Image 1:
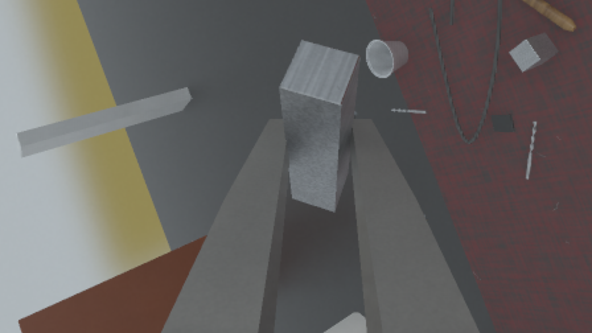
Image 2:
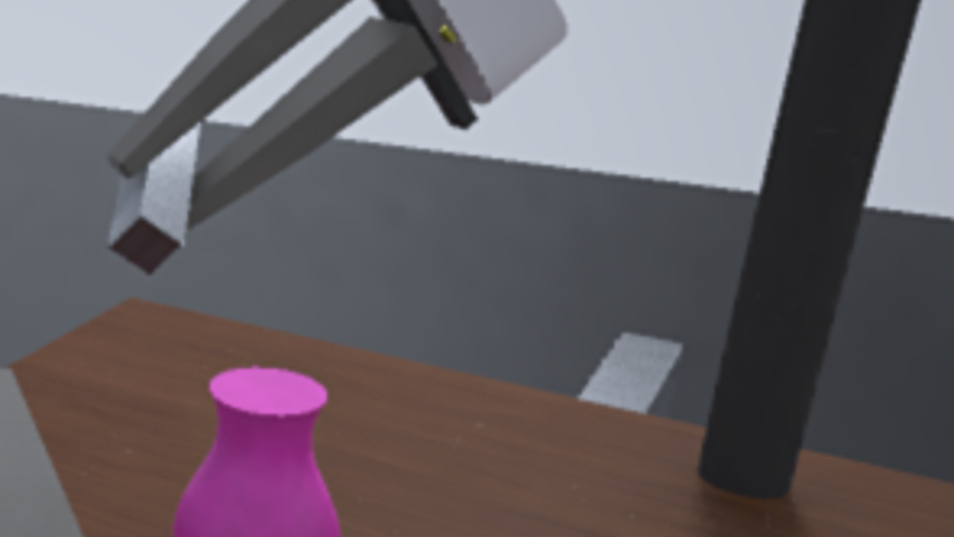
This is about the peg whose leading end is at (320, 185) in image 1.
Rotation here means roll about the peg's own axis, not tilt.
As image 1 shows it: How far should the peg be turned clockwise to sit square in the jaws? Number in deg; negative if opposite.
-19

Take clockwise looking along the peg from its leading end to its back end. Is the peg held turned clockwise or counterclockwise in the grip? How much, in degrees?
19° counterclockwise

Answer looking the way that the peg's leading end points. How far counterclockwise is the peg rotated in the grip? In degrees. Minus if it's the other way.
-19
